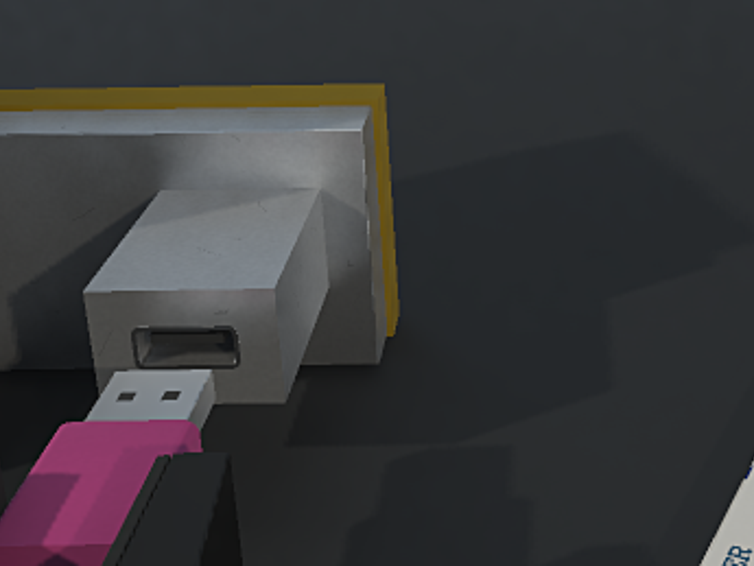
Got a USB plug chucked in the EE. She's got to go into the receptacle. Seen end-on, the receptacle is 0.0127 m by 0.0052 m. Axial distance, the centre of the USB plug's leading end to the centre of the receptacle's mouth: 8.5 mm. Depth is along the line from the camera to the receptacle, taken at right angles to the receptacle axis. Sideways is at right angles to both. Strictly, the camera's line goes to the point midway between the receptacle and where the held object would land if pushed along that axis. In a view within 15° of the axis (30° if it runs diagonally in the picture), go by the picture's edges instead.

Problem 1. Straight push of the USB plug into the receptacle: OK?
Yes. It's lined up and straight, so guide it straight in.

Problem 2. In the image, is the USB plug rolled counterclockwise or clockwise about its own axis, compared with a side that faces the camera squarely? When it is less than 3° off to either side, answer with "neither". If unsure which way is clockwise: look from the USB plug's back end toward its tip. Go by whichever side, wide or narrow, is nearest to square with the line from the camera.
Counterclockwise
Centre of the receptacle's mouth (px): (186, 348)
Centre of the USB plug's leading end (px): (166, 384)
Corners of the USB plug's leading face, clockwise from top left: (115, 370), (212, 368), (216, 399), (120, 401)
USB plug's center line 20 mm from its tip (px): (107, 491)
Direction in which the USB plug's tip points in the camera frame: [-0.01, -0.30, 0.95]
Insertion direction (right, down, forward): [-0.01, -0.30, 0.95]
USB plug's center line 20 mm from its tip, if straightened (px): (107, 492)
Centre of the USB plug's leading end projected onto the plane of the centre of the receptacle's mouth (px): (186, 347)
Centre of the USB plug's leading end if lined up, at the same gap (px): (165, 385)
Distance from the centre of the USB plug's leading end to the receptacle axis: 0 mm
